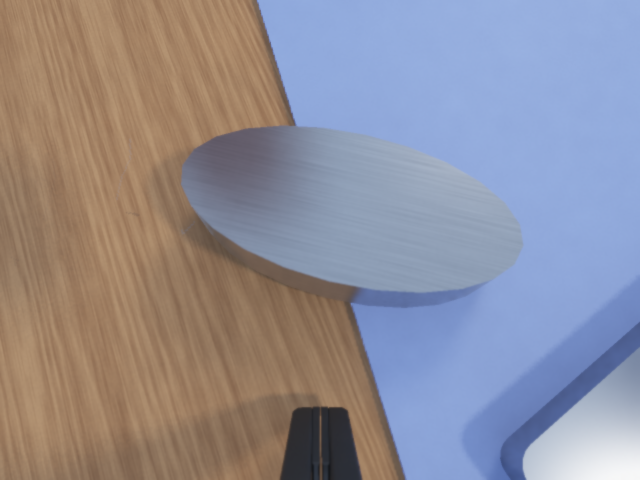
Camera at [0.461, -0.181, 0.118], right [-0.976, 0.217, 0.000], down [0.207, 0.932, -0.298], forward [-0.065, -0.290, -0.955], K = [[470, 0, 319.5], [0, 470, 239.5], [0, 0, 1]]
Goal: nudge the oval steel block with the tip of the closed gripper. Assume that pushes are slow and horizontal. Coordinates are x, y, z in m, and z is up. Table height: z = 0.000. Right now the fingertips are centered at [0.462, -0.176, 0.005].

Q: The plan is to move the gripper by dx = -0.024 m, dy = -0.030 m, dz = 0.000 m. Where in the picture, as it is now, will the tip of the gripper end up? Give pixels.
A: [389, 263]

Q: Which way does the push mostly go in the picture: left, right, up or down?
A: up

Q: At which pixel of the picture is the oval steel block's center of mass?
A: [345, 219]

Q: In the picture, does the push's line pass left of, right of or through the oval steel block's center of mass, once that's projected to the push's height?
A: Right of it

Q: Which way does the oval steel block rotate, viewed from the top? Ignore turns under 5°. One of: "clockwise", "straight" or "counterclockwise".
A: counterclockwise

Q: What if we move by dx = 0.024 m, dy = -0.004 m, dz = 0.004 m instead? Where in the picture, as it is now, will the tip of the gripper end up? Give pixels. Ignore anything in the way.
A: [210, 421]

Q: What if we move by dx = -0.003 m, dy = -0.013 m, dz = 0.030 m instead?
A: [318, 340]
